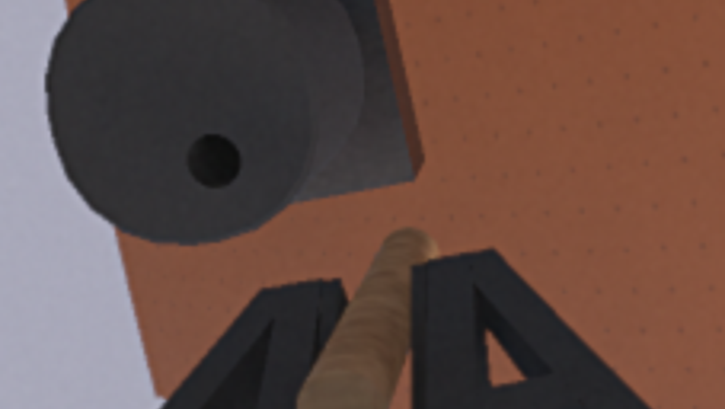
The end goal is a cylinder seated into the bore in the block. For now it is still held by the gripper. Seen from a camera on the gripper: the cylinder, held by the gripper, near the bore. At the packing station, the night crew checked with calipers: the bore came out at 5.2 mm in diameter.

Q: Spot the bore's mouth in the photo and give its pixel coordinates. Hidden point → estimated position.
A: [213, 161]
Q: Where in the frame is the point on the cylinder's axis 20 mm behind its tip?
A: [379, 324]
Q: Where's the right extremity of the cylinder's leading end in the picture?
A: [432, 254]
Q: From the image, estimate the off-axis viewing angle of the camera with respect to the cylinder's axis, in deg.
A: 15
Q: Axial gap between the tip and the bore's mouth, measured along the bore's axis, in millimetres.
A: 10.4 mm
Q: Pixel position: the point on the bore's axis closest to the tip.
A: [183, 181]
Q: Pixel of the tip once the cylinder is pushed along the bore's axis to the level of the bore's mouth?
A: [421, 225]
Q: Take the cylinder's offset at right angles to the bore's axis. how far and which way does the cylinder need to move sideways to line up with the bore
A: 19.2 mm left
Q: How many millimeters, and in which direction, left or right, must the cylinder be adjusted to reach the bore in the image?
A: 19.2 mm, left
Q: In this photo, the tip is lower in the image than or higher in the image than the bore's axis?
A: lower
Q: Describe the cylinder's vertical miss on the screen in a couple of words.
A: Too far down
